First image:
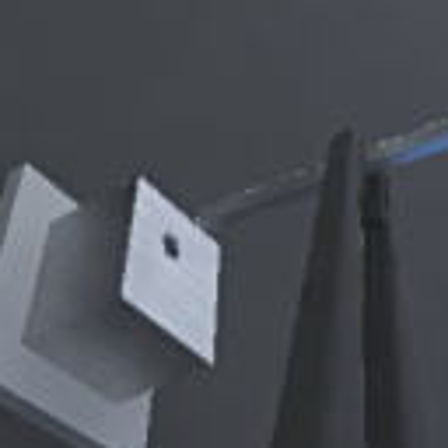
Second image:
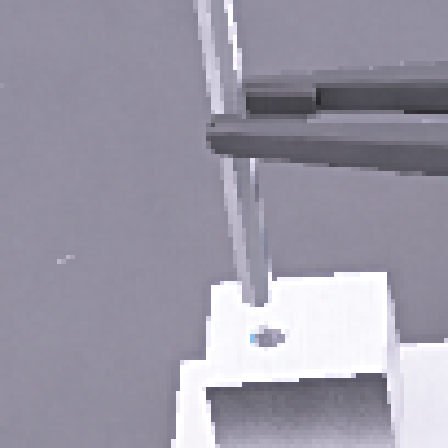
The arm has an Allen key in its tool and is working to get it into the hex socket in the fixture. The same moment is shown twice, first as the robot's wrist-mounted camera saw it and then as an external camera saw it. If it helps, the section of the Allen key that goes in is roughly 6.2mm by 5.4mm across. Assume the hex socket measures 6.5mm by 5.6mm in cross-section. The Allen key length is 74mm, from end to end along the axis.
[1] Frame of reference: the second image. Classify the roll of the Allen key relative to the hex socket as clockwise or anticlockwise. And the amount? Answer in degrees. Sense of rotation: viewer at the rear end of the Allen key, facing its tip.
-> Hard to tell from this view: probably between 40° clockwise and 1° clockwise. A closer look or another angle would help.
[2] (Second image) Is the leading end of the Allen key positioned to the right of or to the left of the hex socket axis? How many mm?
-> Left, 0.8 mm
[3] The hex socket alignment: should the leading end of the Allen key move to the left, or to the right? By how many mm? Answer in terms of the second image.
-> Right, 0.8 mm
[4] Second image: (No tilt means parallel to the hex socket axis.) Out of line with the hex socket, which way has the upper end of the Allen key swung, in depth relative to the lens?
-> Away from the lens
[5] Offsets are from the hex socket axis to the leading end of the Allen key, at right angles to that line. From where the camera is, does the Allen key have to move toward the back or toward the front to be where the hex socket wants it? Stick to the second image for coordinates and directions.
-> back
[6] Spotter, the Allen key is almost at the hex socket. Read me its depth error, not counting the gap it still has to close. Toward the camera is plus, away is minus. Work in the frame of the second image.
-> +2.7 mm
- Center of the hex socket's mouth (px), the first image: (173, 246)
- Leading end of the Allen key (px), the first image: (203, 220)
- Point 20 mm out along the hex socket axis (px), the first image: (247, 210)
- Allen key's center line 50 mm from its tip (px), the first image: (416, 144)
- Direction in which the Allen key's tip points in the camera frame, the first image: [-0.92, 0.34, 0.19]
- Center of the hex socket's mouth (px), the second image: (269, 335)
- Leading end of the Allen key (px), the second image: (258, 300)
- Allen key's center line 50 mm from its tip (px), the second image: (220, 51)
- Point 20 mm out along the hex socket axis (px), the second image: (253, 248)
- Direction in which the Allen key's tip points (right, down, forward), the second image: [0.07, 0.81, 0.59]
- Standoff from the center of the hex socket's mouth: 10.3 mm
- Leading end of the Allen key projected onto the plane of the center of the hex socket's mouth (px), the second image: (266, 345)
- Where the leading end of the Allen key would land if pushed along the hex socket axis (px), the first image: (165, 238)
